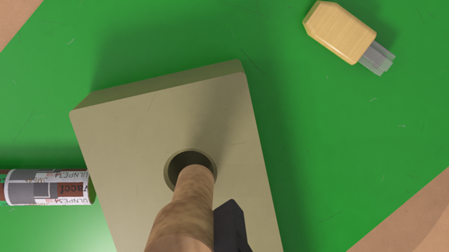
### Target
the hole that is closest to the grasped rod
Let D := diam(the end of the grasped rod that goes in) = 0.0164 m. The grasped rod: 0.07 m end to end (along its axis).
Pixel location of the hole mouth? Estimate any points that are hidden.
(190, 173)
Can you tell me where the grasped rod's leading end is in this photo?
(196, 180)
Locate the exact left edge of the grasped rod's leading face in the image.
(181, 178)
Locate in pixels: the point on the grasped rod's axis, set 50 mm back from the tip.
(186, 236)
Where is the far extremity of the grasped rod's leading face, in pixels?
(194, 193)
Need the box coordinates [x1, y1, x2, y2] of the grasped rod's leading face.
[181, 166, 211, 193]
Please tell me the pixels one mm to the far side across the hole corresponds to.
2.0
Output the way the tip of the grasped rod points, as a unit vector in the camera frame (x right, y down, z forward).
[0.01, -0.27, 0.96]
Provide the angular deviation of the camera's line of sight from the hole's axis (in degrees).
25°
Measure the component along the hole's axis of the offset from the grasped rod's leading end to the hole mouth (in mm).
0.6 mm
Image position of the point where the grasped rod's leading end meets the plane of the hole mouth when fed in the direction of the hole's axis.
(196, 179)
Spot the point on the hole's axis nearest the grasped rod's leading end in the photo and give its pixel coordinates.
(190, 174)
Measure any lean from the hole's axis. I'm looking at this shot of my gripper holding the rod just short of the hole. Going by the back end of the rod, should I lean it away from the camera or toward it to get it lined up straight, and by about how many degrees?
Away from the camera, 3°
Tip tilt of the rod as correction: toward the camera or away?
As correction, the tip should be tilted 3° toward the camera.
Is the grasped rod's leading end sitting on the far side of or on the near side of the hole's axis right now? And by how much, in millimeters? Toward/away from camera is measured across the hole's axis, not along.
Far side, 2.8 mm
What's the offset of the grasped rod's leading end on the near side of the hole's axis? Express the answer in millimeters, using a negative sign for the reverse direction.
-2.8
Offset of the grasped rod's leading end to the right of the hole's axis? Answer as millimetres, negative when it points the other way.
2.9
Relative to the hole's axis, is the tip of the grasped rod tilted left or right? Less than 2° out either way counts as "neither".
Right
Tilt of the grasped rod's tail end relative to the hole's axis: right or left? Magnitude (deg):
Left, 2°
